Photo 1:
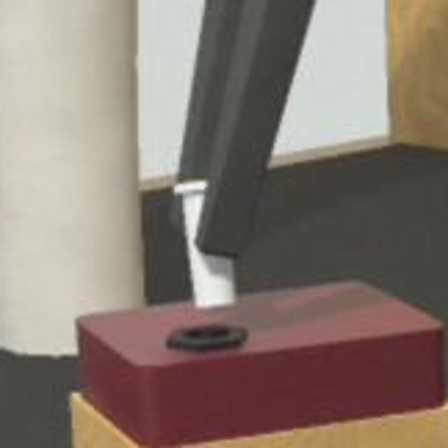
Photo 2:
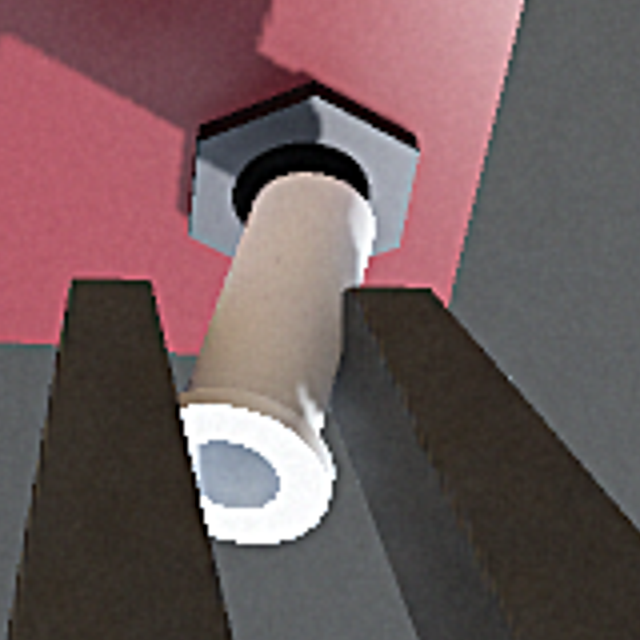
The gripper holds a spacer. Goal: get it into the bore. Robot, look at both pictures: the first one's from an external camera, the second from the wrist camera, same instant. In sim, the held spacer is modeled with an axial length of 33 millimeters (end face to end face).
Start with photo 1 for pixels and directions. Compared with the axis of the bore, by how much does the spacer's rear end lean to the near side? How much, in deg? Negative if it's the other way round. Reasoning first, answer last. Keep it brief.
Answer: If it were straight, the spacer would be seen about 77° from end-on
It's seen about 90° from end-on
Its rear end leans 90 - 77 = 13° to the far side, so its tip points to the near side
Final answer: -13
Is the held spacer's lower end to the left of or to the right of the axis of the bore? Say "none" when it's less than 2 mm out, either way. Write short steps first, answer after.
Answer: Tip at (216, 305), bore at (206, 333)
Gap along the axis ≈ 7.6 mm
Pushed straight in, it lands at (217, 332)
Its miss has a component of 11.1 px right
Scale that way ≈ 3.74 px/mm
Offset = 11.1 / 3.74 = 3.0 mm
Final answer: right
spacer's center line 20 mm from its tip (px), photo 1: (207, 231)
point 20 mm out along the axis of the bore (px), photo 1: (202, 261)
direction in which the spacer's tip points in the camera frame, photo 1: [0.12, 0.99, 0.06]
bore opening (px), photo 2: (300, 195)
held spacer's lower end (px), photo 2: (312, 221)
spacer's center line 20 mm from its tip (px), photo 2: (266, 365)
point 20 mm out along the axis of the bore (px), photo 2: (312, 338)
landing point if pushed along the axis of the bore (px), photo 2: (307, 170)
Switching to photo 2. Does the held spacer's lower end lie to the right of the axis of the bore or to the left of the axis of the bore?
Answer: right
